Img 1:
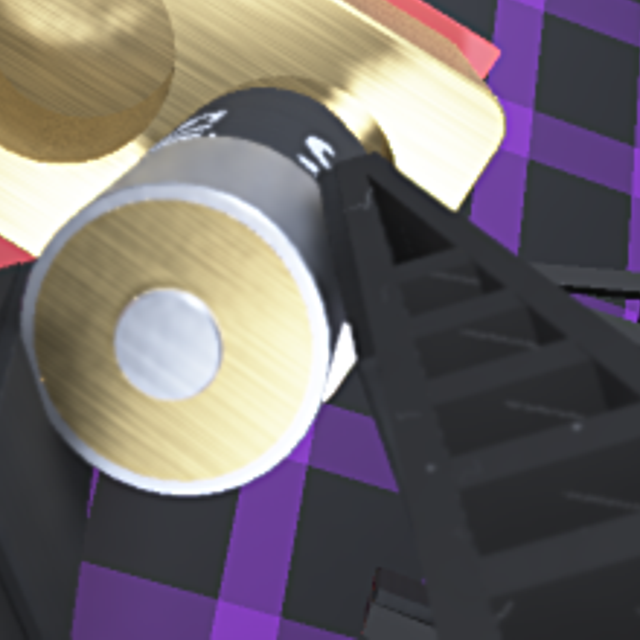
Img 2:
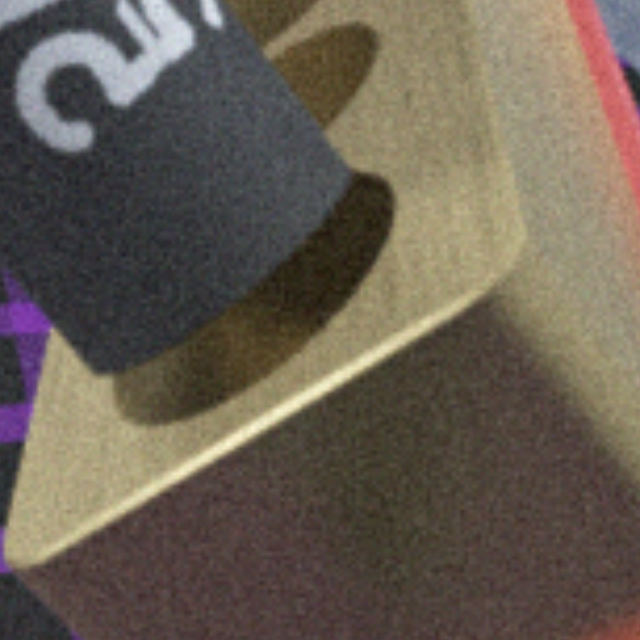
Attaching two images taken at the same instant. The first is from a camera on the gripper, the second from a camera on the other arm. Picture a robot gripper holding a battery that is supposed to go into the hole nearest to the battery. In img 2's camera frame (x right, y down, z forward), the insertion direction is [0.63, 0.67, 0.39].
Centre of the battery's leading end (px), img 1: (267, 195)
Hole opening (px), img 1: (284, 188)
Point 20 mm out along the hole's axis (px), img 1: (288, 247)
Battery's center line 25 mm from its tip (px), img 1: (228, 254)
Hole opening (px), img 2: (248, 295)
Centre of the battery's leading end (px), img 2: (220, 272)
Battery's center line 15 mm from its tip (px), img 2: (101, 123)
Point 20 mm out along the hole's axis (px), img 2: (87, 105)
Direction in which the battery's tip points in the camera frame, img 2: [0.63, 0.74, 0.23]
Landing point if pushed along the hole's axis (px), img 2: (237, 292)
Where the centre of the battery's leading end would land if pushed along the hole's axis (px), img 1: (267, 189)
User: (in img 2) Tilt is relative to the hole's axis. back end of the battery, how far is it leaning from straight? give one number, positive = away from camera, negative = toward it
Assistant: +10°
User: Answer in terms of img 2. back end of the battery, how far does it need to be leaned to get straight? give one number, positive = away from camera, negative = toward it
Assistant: -10°
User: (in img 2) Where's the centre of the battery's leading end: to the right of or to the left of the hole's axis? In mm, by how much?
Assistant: 0.5 mm left
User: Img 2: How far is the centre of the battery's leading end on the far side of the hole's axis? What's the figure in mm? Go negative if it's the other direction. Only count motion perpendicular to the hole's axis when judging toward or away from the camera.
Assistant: 2.0
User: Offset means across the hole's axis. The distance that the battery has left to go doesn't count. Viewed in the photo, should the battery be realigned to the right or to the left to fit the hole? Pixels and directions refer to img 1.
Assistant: Right
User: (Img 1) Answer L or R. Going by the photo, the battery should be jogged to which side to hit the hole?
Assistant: R
